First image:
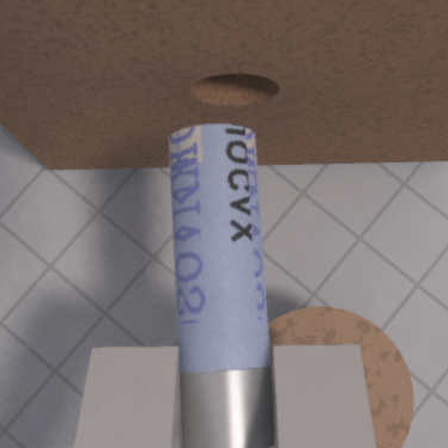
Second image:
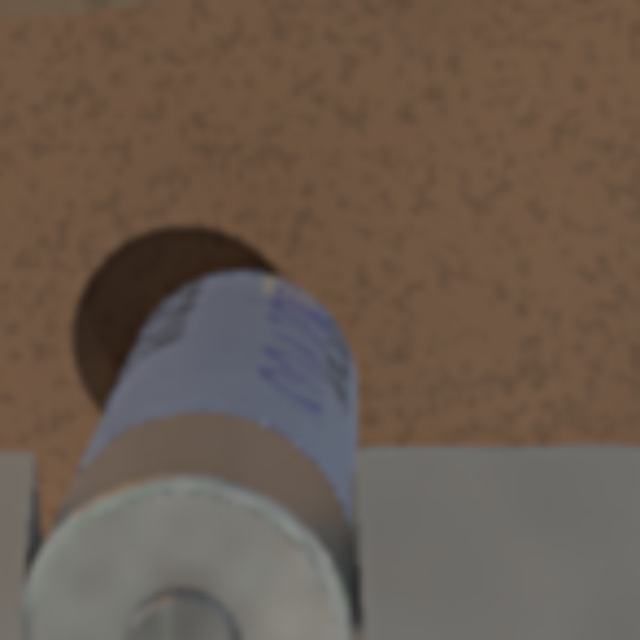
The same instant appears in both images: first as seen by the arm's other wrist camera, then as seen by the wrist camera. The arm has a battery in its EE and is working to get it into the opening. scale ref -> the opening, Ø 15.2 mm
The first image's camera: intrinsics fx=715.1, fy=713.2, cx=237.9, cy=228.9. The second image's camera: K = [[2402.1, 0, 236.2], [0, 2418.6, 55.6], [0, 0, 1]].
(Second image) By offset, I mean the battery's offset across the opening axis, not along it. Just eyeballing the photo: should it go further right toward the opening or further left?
It should go further left.
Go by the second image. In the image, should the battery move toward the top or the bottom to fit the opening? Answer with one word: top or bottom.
top
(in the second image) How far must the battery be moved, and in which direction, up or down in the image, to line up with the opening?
1.2 mm up
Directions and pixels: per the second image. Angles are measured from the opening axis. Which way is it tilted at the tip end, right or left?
right
